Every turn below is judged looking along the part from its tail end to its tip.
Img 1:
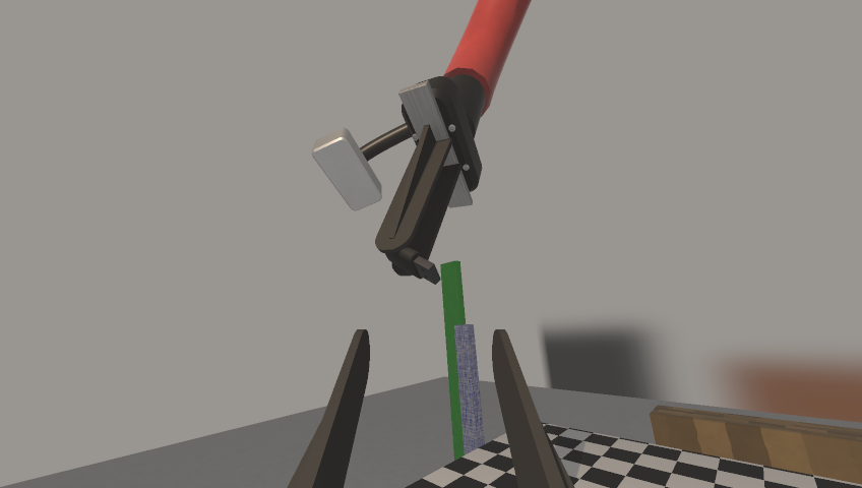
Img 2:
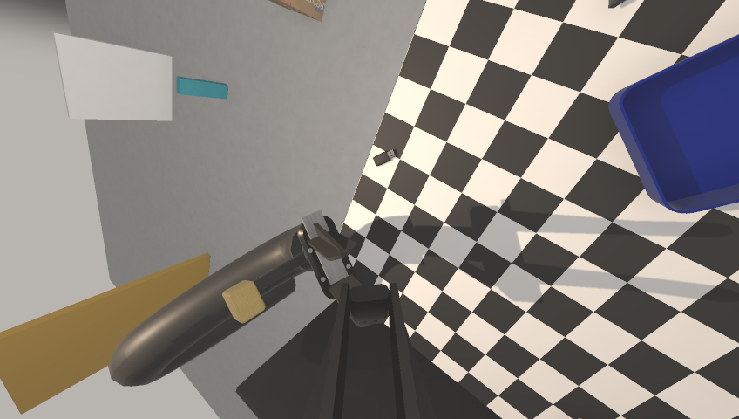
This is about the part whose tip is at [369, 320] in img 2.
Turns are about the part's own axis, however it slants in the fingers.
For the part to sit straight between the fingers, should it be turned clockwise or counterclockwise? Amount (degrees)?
clockwise, 5 degrees

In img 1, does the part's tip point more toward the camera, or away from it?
toward

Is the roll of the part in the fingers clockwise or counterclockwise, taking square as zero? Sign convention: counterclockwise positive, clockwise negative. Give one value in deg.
5
